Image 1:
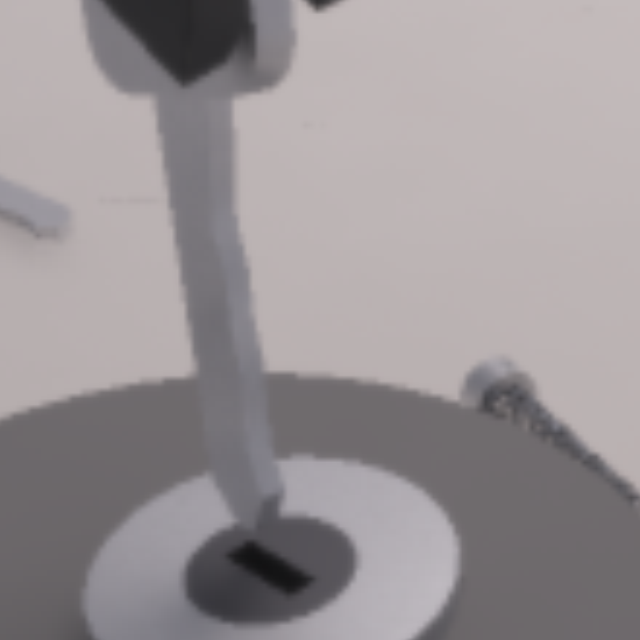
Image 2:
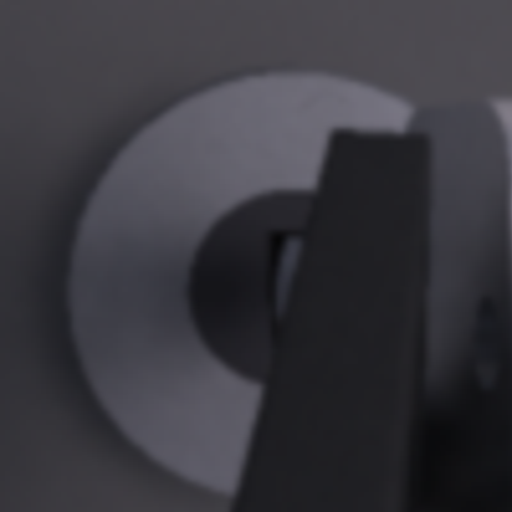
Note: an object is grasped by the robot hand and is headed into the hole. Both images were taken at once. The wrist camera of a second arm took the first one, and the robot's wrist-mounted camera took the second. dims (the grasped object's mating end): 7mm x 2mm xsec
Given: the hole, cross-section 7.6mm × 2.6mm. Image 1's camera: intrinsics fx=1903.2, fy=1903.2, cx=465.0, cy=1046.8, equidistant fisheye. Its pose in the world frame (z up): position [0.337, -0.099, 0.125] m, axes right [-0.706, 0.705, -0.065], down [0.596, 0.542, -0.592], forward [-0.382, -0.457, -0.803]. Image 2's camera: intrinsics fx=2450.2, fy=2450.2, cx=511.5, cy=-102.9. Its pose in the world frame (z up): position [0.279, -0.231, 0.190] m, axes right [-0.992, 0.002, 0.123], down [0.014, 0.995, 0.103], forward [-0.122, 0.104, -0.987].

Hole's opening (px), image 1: [269, 568]
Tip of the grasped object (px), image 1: [257, 524]
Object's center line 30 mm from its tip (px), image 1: [197, 119]
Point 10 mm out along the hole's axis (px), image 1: [250, 459]
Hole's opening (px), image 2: [290, 288]
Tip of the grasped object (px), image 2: [293, 295]
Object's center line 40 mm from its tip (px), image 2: [467, 331]
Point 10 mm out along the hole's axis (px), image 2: [296, 332]
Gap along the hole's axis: 3.8 mm
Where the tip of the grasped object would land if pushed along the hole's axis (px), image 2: [290, 279]
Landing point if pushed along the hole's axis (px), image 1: [264, 564]

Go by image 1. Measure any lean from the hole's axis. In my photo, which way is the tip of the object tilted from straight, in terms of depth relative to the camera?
Toward the camera

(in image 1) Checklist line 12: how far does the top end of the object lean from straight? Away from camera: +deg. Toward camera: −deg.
16°

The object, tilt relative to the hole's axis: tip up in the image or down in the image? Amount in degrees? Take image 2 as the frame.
Down, 12 deg

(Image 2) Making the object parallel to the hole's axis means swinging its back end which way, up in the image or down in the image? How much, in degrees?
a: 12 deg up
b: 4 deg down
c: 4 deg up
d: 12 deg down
d
